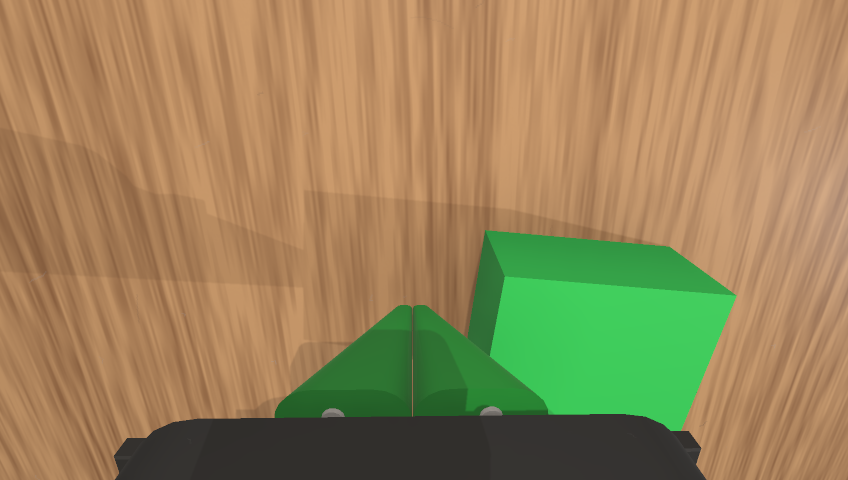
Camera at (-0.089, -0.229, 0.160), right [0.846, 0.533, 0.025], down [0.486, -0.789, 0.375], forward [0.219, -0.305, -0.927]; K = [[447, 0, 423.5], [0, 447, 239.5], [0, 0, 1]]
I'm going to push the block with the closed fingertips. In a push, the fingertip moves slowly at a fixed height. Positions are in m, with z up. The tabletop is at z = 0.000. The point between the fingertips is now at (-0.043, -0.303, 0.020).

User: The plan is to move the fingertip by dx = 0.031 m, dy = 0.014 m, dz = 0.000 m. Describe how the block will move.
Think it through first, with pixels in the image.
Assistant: The push goes from (412, 317) to (503, 327).
In the image, it goes mostly right.
The center of mass is at (577, 335).
The push's line passes through the center of mass.
Pushing right, through the center of mass, slides it with almost no turn.
Answer: It slides along with almost no turn.
